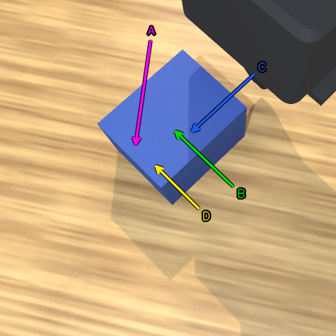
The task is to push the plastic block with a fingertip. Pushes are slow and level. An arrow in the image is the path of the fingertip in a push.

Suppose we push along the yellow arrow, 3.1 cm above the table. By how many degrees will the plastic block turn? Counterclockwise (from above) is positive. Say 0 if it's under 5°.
-23
